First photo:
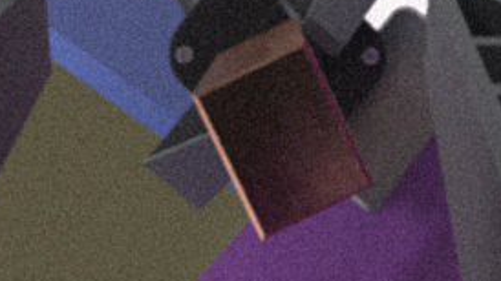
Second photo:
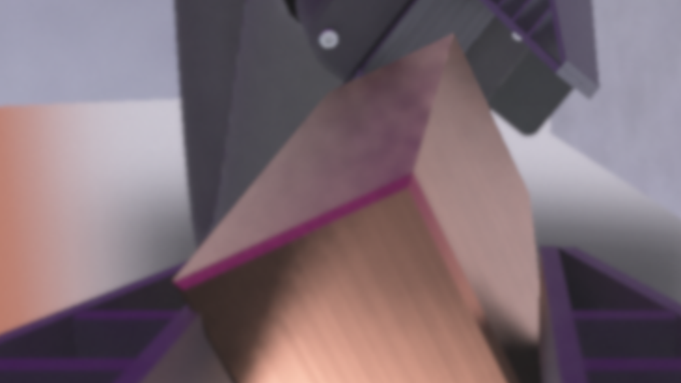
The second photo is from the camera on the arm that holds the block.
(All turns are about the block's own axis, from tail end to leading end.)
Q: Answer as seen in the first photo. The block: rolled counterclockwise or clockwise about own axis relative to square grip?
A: clockwise
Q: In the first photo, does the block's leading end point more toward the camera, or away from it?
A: toward
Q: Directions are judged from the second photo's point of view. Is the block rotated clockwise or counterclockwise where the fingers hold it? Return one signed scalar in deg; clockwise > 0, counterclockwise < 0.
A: -25
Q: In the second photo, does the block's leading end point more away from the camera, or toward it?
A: away
